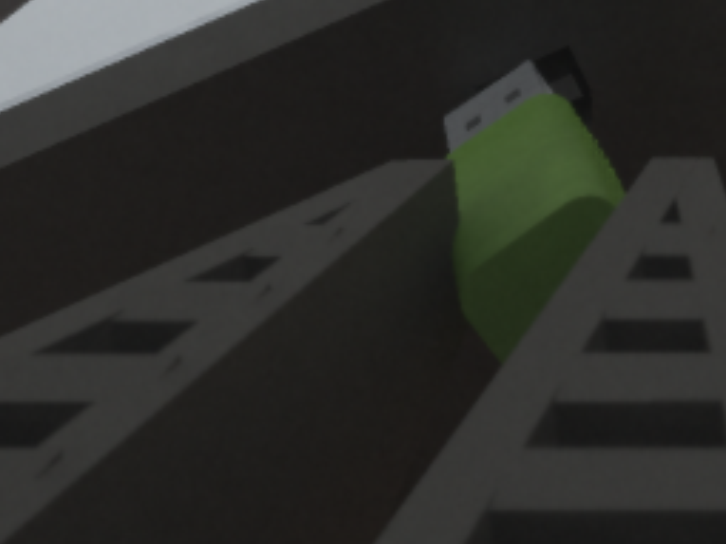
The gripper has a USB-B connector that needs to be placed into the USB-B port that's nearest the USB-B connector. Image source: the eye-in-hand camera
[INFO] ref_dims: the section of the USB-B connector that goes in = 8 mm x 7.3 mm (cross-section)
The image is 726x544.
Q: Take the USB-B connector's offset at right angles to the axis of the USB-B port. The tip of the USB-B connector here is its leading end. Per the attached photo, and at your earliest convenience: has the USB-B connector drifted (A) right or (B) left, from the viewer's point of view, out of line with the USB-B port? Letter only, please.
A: B
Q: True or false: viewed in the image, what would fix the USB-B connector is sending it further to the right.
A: True
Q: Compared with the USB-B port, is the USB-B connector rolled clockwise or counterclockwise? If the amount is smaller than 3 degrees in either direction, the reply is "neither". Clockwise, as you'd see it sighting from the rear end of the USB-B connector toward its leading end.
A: counterclockwise
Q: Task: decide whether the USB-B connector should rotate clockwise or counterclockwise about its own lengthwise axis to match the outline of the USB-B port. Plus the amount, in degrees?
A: clockwise, 8 degrees
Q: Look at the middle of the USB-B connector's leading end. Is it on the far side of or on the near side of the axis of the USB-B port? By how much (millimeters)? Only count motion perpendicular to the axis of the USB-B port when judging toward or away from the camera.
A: far side, 1.3 mm
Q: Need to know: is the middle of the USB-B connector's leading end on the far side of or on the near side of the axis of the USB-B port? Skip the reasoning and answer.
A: far side
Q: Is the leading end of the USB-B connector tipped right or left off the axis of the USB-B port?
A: left
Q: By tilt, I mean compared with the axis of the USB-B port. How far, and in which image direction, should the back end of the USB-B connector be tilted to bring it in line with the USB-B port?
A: 9° to the left
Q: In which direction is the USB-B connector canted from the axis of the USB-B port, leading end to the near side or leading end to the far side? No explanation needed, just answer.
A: far side
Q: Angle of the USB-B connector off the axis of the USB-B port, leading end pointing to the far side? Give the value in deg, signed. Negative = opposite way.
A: 6
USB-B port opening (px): (541,104)
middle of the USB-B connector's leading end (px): (510,121)
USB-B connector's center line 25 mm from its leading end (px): (550,244)
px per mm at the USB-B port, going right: 12.2
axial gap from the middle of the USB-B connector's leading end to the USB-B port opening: 0.9 mm
